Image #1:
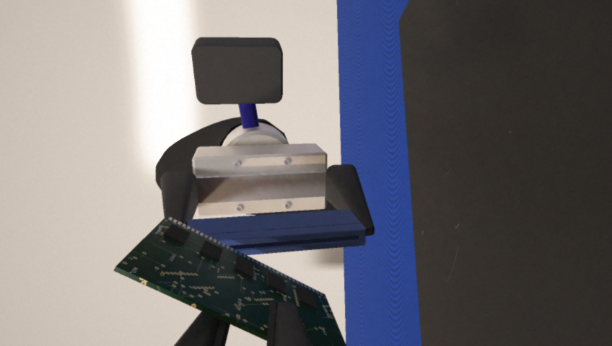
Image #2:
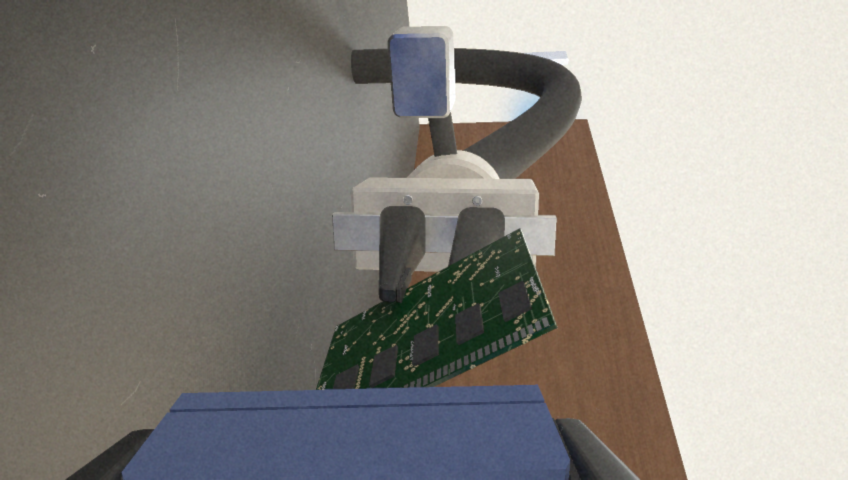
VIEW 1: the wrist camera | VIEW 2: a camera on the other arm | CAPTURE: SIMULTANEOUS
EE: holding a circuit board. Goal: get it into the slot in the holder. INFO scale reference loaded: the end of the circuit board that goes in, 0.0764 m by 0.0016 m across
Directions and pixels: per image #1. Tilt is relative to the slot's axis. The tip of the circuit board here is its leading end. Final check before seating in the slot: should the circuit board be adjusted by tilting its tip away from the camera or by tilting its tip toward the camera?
It should be adjusted by tilting its tip 9° toward the camera.
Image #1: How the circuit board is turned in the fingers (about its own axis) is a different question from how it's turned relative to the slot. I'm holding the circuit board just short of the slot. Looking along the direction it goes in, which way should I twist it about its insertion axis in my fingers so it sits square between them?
Counterclockwise
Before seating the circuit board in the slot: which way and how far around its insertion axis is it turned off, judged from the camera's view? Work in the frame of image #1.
clockwise 31°
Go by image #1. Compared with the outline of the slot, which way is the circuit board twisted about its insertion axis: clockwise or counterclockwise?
It's twisted clockwise.
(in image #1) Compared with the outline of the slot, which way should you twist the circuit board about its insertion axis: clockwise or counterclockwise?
Twist it counterclockwise.
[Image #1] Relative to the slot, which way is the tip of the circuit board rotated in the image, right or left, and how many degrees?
Right, 2 degrees
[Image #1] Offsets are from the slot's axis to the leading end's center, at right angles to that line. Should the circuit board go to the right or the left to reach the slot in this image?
The right
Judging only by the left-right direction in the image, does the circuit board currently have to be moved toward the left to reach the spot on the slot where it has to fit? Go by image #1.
No
